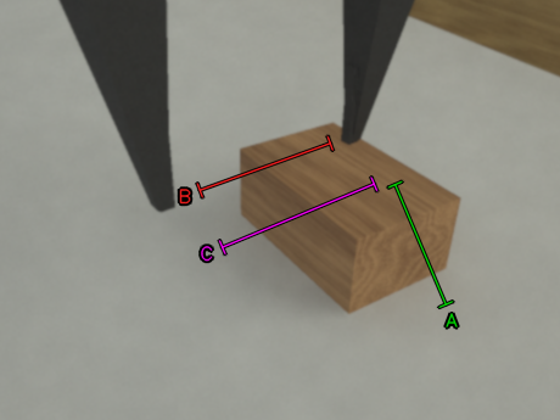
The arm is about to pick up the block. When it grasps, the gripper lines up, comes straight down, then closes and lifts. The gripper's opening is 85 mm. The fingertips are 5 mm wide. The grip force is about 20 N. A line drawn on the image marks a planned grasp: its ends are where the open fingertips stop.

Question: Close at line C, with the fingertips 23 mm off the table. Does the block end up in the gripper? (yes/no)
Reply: no
